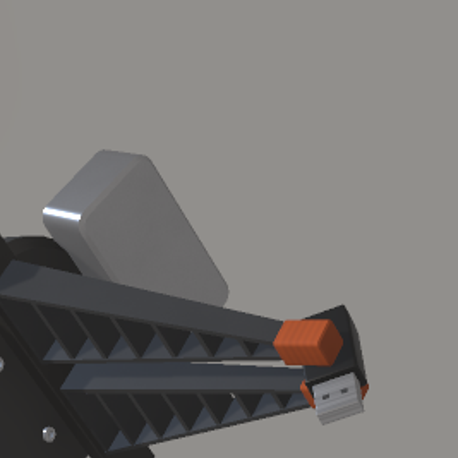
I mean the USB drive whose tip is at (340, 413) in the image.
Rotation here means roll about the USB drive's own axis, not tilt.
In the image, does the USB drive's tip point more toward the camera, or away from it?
Toward
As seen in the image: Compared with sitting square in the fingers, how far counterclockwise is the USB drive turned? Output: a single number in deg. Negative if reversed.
-1
